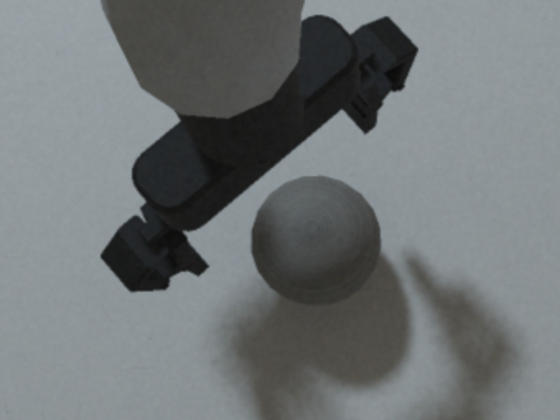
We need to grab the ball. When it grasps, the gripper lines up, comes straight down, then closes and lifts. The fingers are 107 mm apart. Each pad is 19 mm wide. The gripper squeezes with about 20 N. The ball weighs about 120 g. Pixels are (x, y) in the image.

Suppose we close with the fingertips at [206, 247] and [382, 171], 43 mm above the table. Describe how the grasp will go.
It's held firmly, and lifts cleanly.
